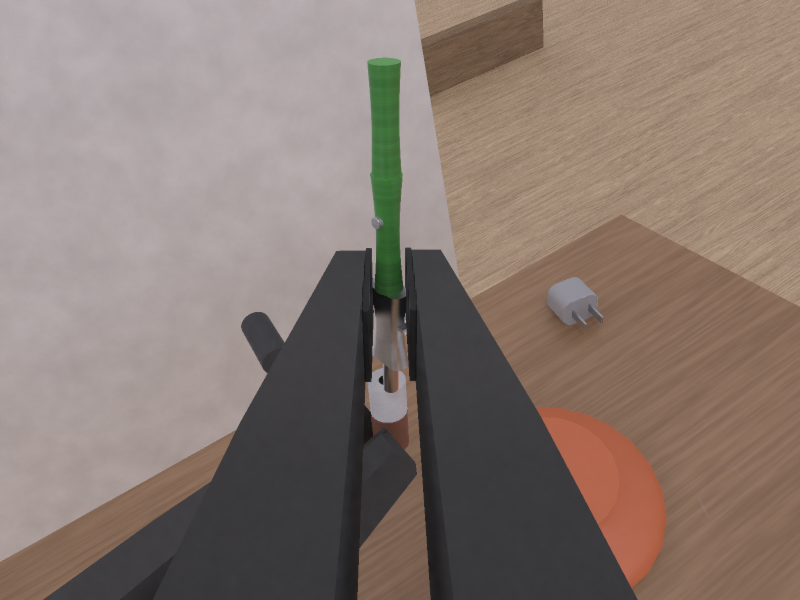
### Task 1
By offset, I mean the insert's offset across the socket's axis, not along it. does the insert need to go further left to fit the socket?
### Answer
yes

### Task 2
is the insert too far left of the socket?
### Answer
no

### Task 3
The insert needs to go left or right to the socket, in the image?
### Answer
Left

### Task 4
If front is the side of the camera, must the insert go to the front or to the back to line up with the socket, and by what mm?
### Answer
To the back, 7.9 mm.

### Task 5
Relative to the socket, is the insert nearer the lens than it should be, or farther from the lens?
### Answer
Nearer

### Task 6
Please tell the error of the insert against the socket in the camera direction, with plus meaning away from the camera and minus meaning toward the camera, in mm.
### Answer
-7.9 mm

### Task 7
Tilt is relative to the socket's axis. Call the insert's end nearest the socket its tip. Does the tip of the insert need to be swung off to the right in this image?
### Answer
Yes.

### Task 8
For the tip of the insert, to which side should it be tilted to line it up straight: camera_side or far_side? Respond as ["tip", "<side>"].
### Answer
["tip", "camera_side"]
